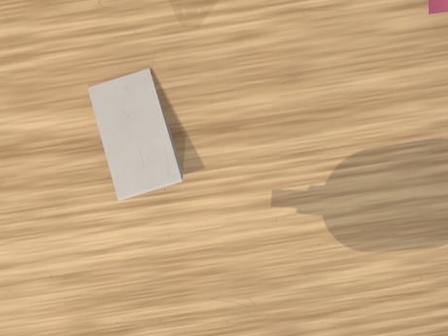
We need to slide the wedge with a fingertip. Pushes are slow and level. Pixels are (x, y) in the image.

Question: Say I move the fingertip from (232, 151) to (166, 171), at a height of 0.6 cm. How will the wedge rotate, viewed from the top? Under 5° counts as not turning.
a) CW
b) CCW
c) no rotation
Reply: a

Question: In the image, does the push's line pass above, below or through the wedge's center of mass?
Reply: Below it

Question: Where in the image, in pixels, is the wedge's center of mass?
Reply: (140, 146)
